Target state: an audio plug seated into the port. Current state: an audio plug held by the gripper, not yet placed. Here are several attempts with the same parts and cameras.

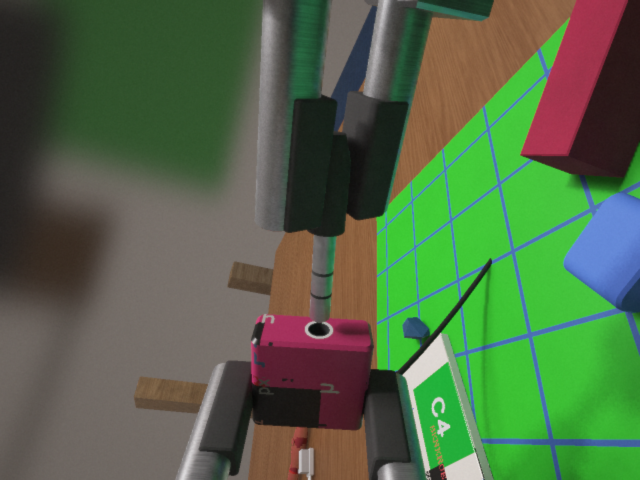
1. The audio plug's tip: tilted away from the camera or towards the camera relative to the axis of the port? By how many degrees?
0°

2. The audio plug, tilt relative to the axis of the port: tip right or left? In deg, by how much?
0°

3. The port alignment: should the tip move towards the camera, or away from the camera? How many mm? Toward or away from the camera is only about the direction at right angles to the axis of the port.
Towards, 0.2 mm

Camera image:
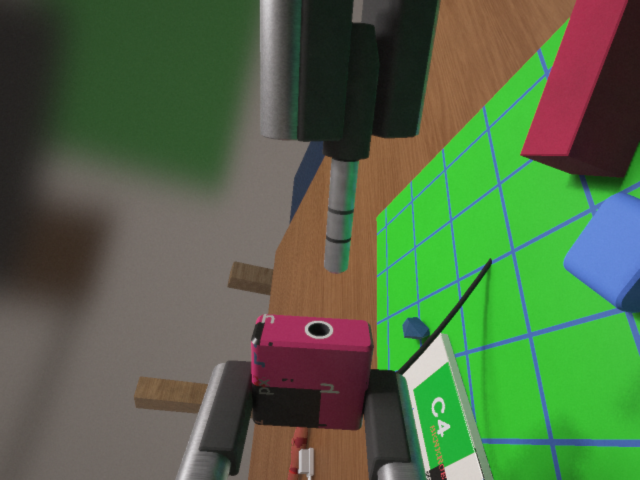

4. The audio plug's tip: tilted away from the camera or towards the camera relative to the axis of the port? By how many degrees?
0°

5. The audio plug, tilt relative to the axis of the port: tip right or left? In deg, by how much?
0°

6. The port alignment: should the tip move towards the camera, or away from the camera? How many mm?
Away, 9.1 mm

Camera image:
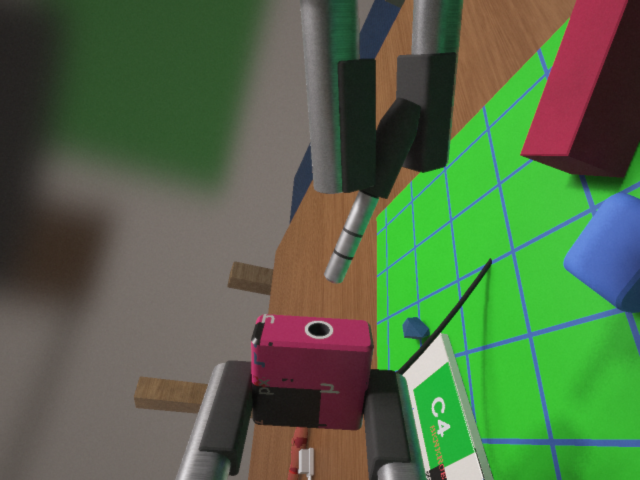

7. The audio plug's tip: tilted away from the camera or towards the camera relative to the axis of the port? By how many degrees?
Towards, 7°

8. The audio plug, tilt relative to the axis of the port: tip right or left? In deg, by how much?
Left, 17°

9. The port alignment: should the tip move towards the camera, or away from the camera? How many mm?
Towards, 6.1 mm

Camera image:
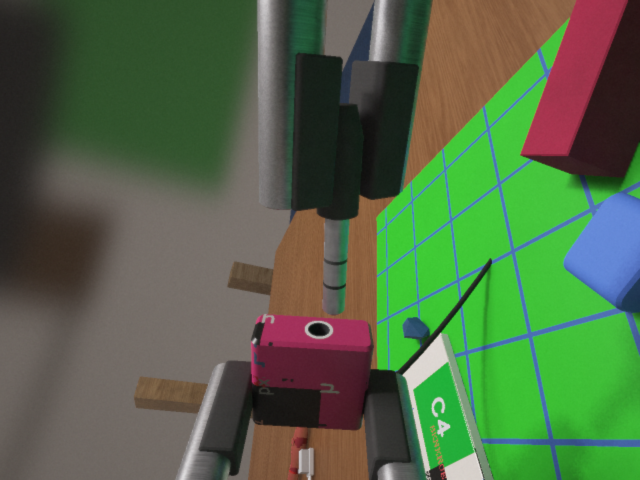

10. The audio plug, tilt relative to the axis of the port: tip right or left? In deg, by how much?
Right, 2°

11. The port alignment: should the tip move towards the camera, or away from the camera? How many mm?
Away, 5.7 mm

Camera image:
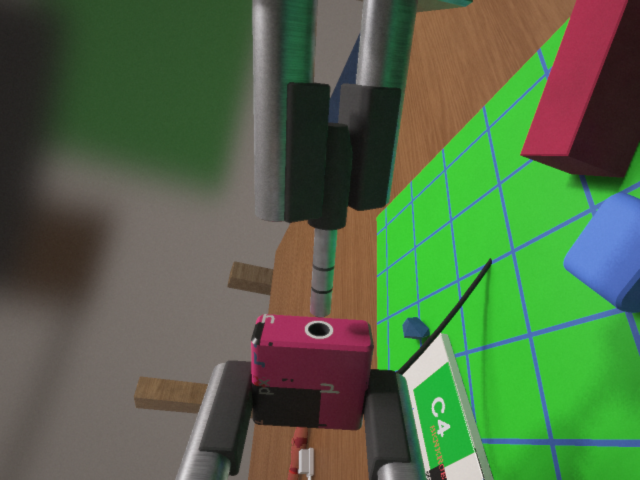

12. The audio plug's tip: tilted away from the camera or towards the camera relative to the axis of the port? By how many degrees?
0°

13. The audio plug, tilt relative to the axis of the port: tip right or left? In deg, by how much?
0°

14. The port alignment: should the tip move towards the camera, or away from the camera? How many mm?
0.0 mm

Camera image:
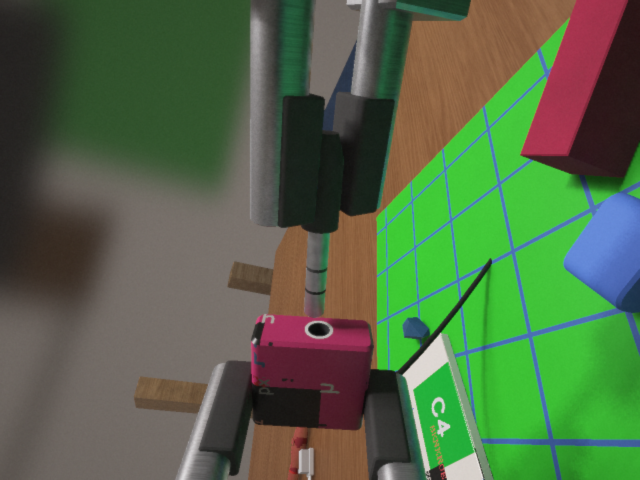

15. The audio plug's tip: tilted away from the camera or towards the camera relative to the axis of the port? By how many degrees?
0°

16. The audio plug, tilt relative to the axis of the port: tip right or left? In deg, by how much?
0°

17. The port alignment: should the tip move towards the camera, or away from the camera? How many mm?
Towards, 3.0 mm

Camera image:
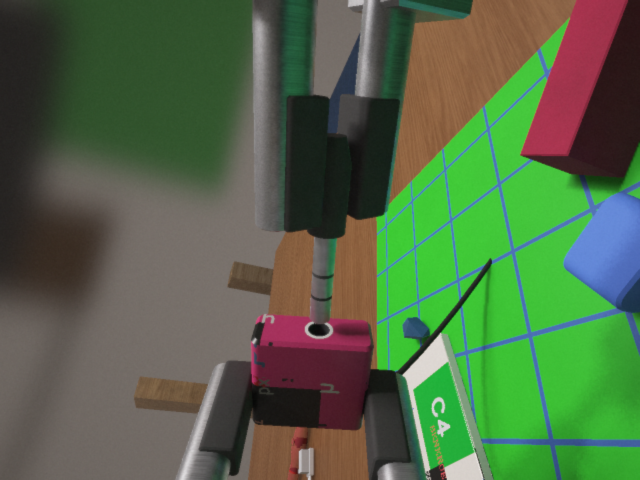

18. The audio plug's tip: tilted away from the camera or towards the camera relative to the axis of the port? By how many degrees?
0°

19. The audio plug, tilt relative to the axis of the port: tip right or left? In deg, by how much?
0°

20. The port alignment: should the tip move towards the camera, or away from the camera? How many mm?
0.0 mm
